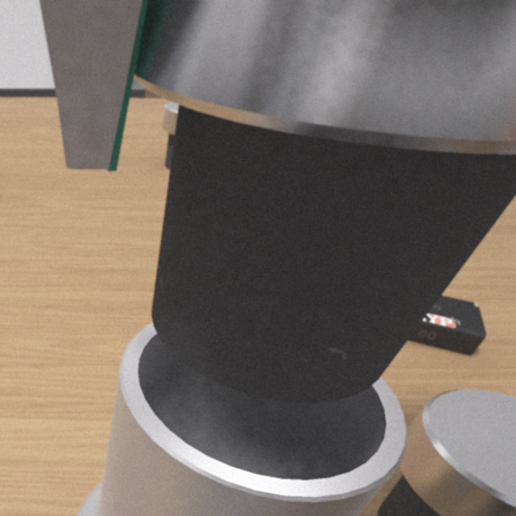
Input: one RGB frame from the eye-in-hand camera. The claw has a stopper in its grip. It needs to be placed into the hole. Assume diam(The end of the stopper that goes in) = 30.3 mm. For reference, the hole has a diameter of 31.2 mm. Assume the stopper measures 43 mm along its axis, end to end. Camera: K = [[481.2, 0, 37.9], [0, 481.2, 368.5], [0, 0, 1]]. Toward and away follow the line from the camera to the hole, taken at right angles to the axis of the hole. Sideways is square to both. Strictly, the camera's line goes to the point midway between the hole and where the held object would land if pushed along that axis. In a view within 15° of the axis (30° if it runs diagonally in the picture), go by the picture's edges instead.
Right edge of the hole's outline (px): (386, 428)
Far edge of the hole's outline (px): (277, 323)
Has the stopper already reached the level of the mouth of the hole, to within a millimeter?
No
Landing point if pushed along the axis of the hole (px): (245, 366)
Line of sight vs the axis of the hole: 51 deg
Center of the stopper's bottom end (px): (262, 323)
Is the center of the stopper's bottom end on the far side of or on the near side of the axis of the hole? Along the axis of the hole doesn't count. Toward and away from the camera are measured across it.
Far side
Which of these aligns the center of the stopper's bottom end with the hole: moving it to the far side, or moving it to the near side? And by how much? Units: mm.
3 mm to the near side
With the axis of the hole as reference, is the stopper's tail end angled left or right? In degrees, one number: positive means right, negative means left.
0
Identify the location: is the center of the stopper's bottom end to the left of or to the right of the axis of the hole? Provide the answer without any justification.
Left
